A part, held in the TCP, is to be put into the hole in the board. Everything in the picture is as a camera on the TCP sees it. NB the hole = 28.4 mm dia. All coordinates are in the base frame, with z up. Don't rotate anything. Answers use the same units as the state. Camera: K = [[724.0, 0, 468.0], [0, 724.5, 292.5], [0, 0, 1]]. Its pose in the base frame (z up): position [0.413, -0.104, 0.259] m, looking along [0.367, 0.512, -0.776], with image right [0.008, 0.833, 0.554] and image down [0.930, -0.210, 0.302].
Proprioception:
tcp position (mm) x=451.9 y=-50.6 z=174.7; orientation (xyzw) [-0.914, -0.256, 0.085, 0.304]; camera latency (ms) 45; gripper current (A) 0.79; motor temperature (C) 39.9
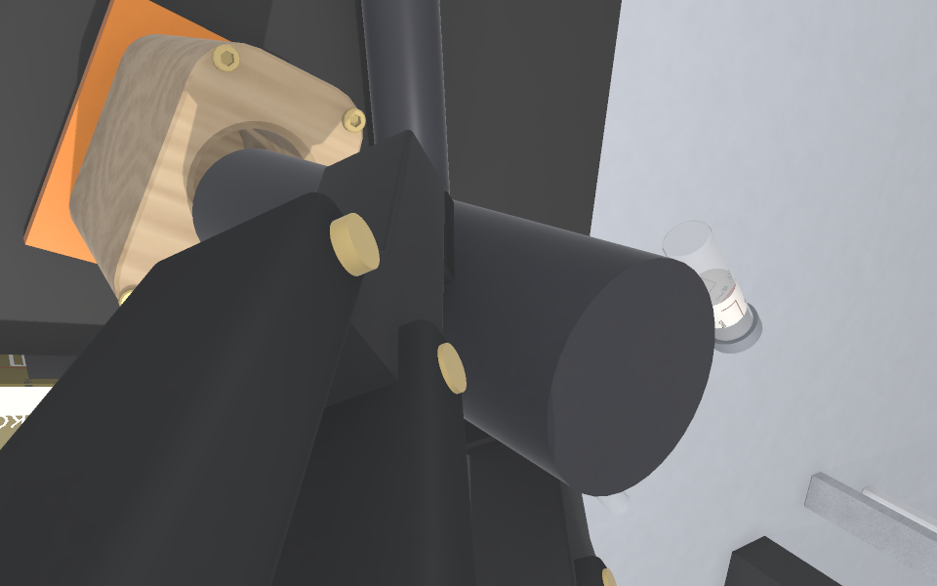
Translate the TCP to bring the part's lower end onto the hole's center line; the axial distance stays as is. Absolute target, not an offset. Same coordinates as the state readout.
x=449.9 y=-46.2 z=174.7
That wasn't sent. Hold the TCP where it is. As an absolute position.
x=451.9 y=-50.6 z=174.7
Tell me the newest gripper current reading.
0.79 A
